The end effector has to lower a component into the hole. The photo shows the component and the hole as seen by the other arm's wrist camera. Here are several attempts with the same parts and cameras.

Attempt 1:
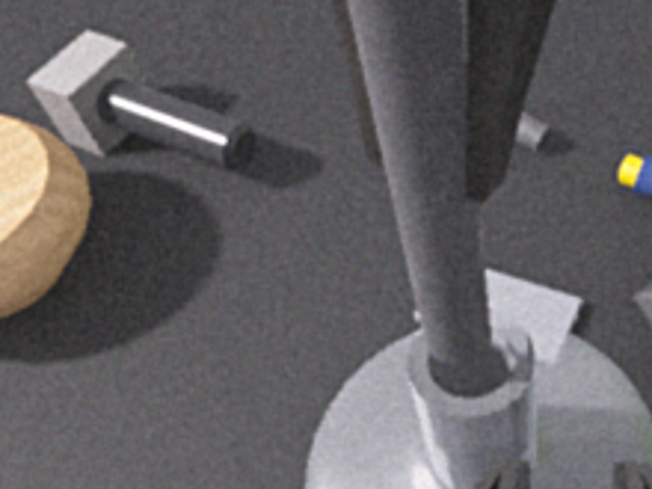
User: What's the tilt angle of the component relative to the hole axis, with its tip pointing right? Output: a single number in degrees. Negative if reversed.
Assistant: 0
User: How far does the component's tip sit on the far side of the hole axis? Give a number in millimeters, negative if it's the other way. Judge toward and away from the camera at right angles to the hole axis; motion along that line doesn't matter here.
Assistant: 0.9
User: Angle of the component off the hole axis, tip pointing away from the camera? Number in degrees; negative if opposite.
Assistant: 0
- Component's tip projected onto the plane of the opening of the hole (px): (461, 354)

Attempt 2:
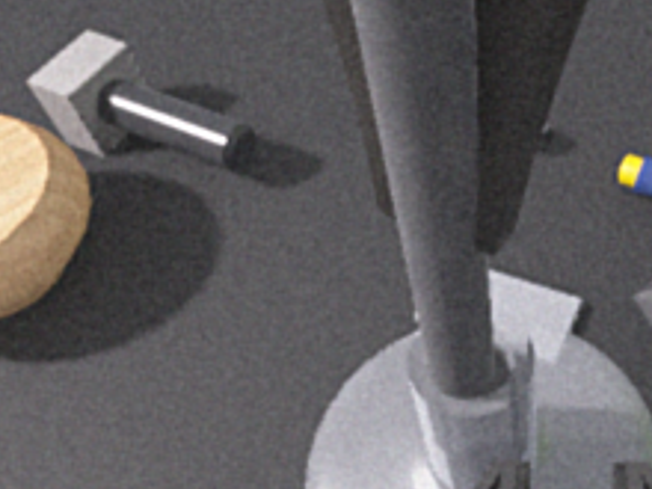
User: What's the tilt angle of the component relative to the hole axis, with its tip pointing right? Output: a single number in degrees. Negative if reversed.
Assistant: -1
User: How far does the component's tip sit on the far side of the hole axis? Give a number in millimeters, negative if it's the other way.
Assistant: -1.8
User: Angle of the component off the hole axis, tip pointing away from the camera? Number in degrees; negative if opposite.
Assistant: 1
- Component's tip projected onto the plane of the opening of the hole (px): (463, 371)

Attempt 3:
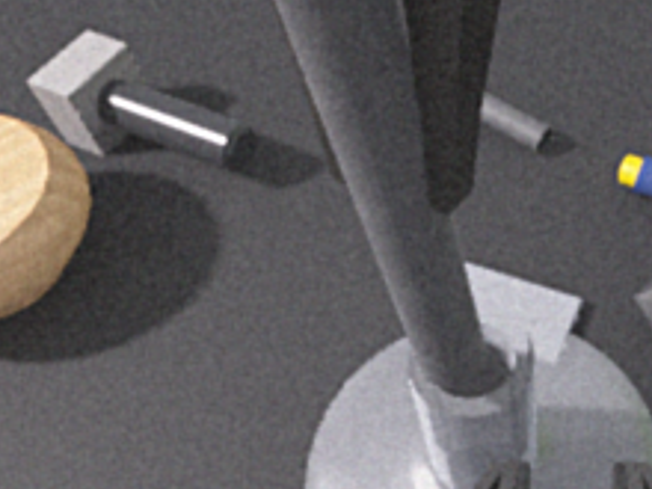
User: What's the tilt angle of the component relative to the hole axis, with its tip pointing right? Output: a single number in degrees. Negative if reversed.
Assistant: 5
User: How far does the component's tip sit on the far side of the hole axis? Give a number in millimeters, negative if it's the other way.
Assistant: -3.1
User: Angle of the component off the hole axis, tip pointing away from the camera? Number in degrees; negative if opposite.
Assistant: -3
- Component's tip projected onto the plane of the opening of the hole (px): (457, 380)
